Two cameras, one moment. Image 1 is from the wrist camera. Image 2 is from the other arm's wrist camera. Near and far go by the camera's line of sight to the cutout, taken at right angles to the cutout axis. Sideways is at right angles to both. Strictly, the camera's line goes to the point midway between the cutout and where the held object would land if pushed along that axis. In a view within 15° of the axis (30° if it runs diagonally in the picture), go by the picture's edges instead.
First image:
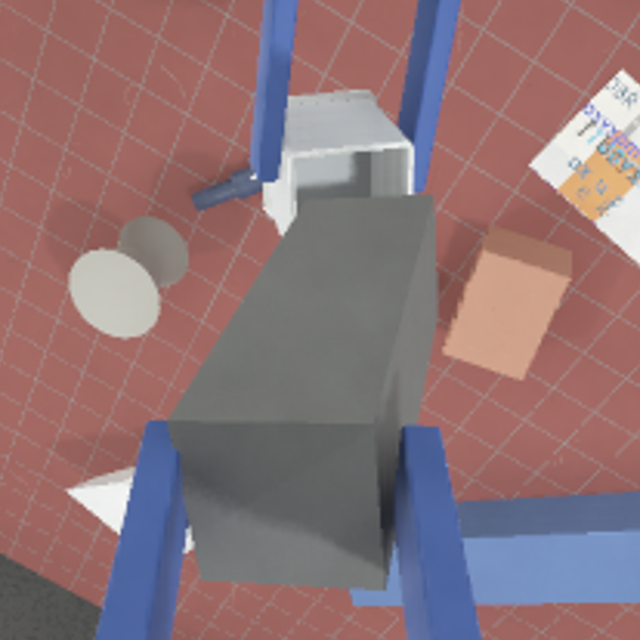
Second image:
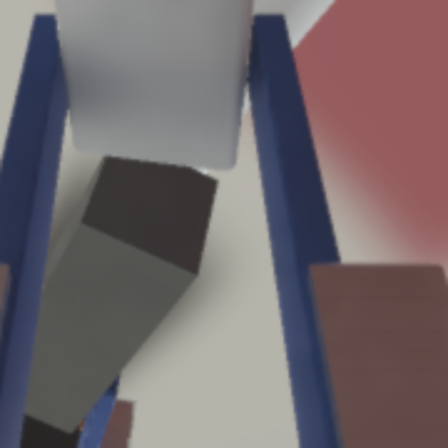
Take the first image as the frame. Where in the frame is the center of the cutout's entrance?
[352, 209]
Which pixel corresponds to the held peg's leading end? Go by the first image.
[373, 259]
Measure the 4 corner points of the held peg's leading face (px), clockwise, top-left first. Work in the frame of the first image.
[305, 199], [434, 194], [437, 316], [317, 317]
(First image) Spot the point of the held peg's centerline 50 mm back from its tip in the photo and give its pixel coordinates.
[335, 359]
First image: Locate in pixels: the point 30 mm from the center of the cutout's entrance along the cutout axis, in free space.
[381, 255]
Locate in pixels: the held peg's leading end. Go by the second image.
[154, 199]
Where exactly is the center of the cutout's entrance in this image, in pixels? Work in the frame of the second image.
[165, 102]
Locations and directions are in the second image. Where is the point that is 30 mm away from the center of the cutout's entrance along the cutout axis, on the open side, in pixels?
[165, 192]
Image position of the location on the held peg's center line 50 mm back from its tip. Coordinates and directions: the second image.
[89, 300]
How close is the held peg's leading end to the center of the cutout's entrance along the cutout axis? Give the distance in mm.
33 mm
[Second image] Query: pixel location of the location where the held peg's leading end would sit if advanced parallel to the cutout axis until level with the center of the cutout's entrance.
[152, 103]
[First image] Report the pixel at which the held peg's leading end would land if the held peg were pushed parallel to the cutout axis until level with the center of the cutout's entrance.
[342, 208]
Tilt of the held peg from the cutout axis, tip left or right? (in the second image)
right
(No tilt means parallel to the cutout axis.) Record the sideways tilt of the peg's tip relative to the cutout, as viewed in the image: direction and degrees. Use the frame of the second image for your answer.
Right, 22°
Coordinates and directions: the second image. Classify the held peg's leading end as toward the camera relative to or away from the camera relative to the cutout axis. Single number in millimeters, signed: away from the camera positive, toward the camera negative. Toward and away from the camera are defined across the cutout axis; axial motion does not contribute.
0
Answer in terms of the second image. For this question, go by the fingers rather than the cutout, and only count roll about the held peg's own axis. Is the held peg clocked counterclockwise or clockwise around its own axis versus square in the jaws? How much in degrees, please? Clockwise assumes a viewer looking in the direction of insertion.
counterclockwise, 7 degrees
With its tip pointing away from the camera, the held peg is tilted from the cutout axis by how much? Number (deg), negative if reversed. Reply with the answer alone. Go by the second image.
-1
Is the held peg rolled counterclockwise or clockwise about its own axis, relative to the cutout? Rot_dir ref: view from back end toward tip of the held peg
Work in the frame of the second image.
counterclockwise
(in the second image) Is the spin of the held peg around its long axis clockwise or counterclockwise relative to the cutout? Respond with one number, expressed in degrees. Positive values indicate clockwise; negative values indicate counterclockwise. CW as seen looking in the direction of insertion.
-4
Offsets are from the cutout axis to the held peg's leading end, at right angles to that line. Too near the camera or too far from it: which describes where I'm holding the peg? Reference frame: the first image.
Too near the camera.
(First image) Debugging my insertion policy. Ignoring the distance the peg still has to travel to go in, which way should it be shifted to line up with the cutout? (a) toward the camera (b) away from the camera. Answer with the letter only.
b
